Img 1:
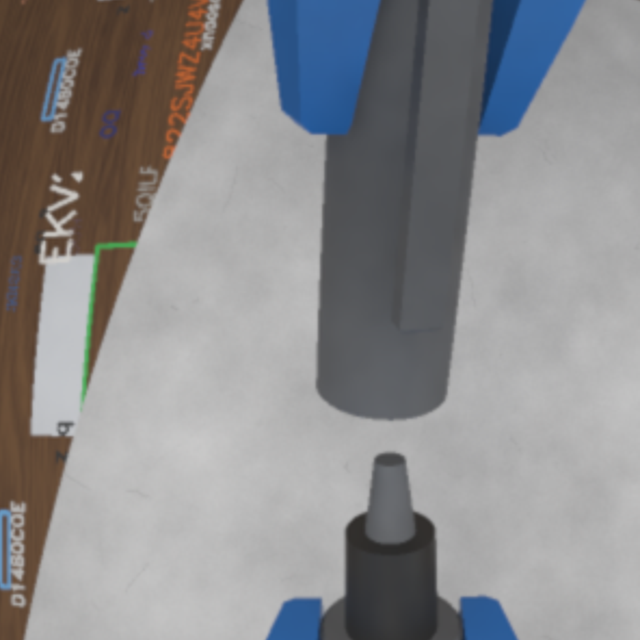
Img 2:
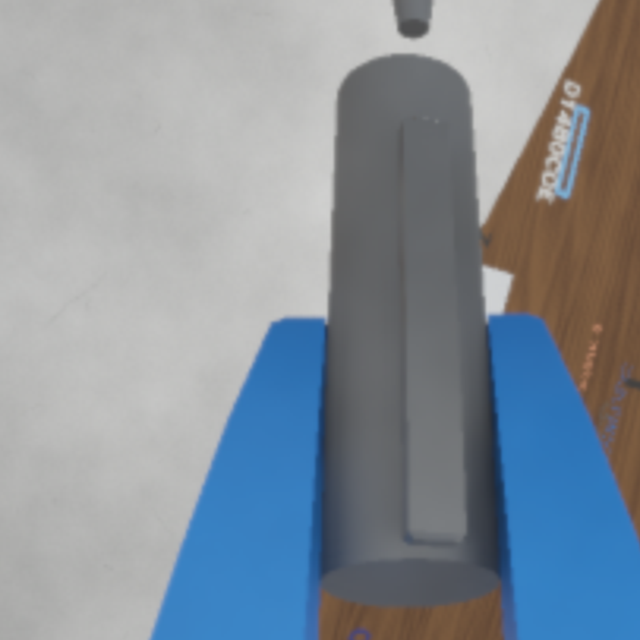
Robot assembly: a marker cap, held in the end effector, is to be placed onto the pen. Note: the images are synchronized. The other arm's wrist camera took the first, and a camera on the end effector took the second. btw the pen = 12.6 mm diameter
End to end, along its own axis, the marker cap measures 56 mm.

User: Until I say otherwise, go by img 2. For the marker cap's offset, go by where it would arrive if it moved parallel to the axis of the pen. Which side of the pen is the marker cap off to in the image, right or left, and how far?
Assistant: Left, 1.3 mm
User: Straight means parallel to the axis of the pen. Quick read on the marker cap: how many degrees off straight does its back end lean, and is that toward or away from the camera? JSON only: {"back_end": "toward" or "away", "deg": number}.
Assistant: {"back_end": "toward", "deg": 8}
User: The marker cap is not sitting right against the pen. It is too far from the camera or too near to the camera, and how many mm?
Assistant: Too far from the camera, by 3.7 mm.
